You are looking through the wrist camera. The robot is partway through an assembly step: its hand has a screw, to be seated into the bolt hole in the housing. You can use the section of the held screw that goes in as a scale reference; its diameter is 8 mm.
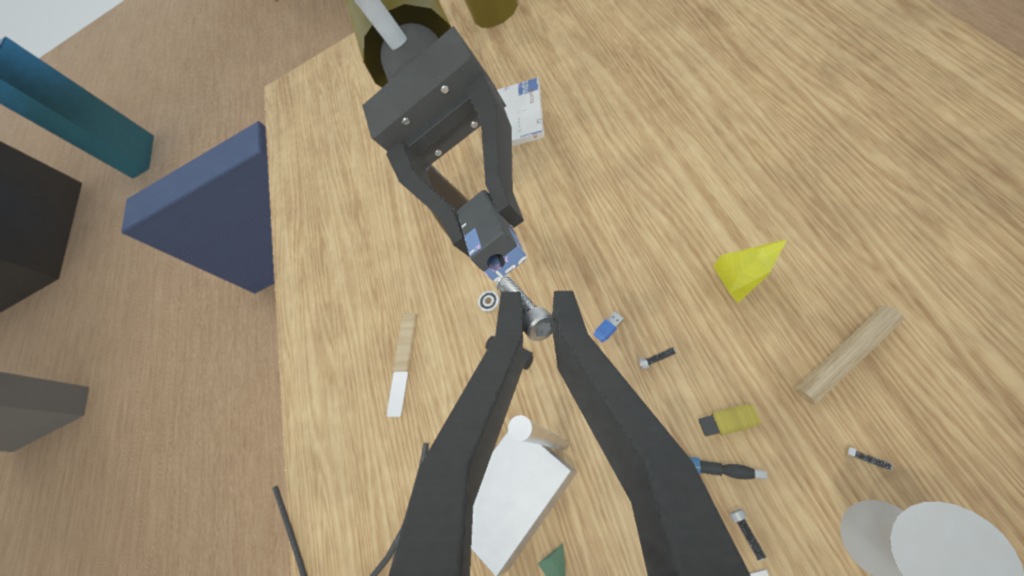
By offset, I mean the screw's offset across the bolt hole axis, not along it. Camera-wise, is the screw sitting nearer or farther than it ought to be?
nearer

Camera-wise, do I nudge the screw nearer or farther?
farther

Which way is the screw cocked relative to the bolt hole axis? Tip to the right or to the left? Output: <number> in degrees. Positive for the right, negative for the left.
-13

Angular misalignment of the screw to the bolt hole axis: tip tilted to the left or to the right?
left
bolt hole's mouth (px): (496, 262)
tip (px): (503, 283)
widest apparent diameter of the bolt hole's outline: 19 px
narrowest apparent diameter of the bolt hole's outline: 15 px
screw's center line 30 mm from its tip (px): (537, 322)
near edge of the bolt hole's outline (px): (493, 254)
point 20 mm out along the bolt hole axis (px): (504, 284)
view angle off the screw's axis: 41 degrees
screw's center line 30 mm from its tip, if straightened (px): (520, 327)
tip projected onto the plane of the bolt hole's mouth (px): (489, 244)
